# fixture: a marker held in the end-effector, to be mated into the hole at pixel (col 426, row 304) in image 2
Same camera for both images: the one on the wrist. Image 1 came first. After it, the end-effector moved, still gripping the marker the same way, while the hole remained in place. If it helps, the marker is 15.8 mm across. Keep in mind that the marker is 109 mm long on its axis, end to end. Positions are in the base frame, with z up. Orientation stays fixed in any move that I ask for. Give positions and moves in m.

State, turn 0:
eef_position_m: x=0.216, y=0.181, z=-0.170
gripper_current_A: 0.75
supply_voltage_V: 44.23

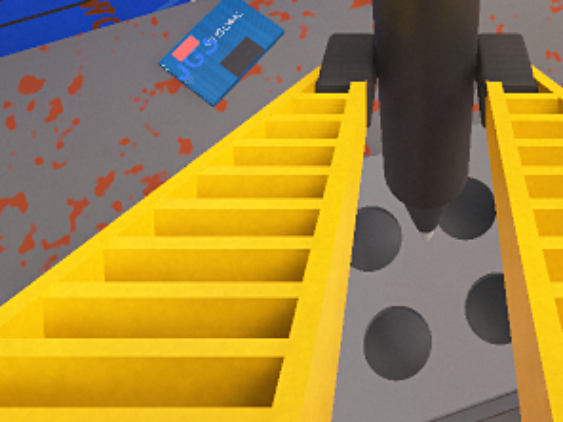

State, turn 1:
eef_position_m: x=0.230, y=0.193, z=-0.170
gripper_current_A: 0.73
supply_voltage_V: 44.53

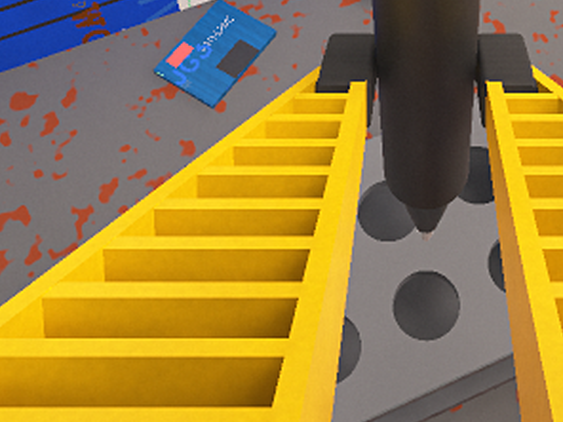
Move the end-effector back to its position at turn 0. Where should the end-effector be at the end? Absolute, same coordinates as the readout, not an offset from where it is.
x=0.216, y=0.181, z=-0.170
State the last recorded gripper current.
0.73 A
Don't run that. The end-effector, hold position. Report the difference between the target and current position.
x=0.000, y=0.000, z=0.000
